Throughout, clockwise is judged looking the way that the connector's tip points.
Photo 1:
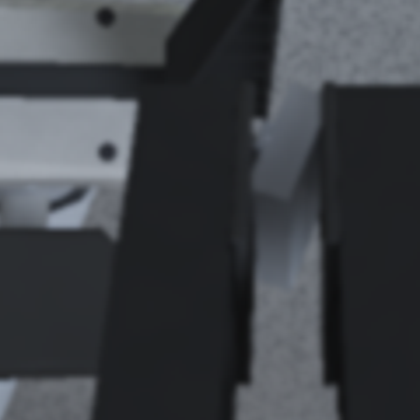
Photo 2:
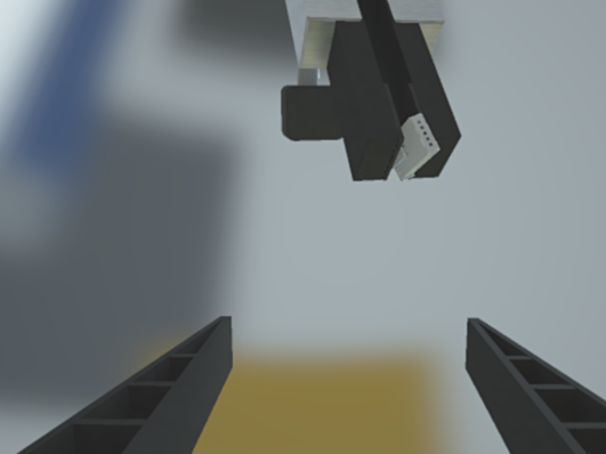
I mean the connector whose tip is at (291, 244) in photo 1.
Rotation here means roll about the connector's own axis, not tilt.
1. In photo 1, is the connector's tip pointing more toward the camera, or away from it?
away

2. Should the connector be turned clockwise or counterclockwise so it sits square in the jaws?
counterclockwise

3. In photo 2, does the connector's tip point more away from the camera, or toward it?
toward

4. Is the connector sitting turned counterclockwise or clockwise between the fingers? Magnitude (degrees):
clockwise, 19 degrees
